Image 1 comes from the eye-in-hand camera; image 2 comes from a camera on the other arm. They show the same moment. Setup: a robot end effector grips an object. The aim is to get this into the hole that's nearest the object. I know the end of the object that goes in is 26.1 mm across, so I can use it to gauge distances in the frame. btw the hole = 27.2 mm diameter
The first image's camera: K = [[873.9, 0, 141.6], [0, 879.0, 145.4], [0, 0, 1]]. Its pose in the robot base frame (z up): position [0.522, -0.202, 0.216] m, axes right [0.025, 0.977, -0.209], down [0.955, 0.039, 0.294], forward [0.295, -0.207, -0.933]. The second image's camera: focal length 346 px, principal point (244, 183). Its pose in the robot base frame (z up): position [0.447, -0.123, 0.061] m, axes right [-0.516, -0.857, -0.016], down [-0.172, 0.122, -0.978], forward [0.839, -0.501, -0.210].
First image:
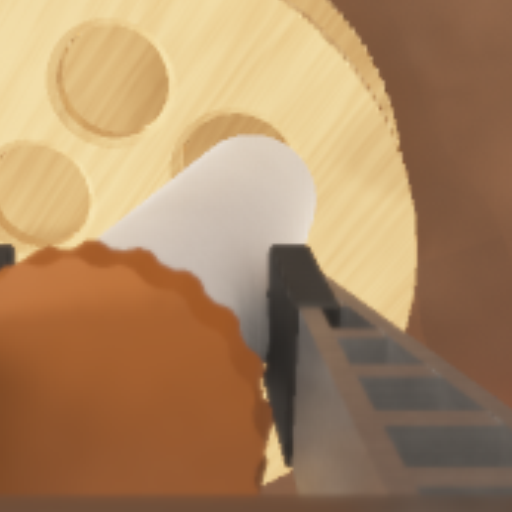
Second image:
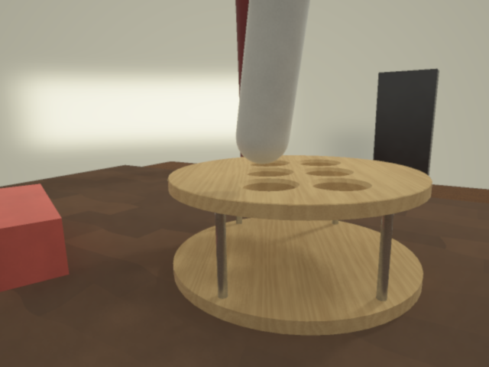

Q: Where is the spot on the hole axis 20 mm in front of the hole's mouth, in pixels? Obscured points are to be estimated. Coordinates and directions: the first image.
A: (225, 203)
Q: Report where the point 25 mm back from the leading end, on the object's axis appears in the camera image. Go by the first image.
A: (242, 211)
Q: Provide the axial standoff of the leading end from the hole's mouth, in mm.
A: 12 mm
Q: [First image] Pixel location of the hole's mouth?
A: (236, 172)
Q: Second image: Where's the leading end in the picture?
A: (259, 162)
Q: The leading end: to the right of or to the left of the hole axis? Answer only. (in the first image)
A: Right
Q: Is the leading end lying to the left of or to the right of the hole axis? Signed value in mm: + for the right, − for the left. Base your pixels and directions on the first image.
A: 6
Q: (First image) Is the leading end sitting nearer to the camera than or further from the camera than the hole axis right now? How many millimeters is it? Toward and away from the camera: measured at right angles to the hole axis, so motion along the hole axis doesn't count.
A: Nearer, 3 mm
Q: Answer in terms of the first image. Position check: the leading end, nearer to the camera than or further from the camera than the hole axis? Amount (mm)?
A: Nearer, 3 mm
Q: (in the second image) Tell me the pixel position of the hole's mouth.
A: (268, 184)
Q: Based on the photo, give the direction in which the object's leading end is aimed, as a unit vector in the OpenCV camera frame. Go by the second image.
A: [-0.11, 0.95, 0.31]
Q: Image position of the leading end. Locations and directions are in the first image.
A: (259, 186)
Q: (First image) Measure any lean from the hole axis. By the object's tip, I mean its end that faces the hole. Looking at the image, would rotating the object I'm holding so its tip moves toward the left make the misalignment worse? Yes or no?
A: No
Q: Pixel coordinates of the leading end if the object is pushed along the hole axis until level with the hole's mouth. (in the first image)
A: (264, 169)
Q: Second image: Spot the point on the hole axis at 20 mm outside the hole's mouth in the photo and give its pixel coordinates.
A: (268, 145)
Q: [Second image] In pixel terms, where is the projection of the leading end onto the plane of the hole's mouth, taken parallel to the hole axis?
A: (259, 186)
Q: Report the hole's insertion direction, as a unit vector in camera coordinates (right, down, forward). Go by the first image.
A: [0.21, -0.29, 0.93]
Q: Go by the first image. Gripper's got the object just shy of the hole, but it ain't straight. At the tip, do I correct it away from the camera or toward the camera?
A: Toward
